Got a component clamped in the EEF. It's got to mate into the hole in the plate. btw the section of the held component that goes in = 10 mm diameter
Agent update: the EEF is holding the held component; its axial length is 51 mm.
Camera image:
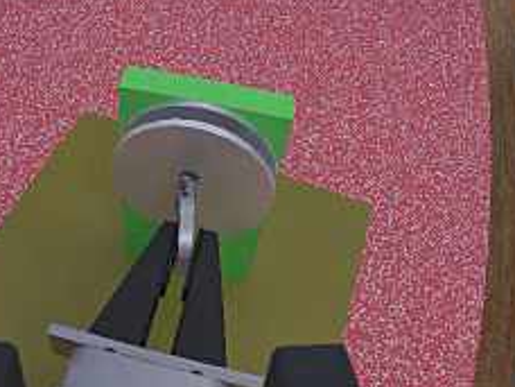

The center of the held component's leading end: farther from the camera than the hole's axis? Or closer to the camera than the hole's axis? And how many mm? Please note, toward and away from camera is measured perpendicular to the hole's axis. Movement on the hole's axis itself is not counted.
closer, 5.2 mm

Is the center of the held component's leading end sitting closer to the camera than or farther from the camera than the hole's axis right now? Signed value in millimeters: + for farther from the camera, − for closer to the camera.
-5.2

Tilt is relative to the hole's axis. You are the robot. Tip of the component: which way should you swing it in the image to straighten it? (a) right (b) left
a

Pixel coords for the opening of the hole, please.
(188, 178)

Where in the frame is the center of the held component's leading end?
(185, 183)

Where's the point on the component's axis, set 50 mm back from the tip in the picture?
(182, 270)

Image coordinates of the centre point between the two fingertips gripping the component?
(190, 232)

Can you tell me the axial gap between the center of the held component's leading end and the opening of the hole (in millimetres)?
7.7 mm

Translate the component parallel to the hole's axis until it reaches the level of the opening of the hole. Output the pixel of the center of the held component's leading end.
(188, 172)
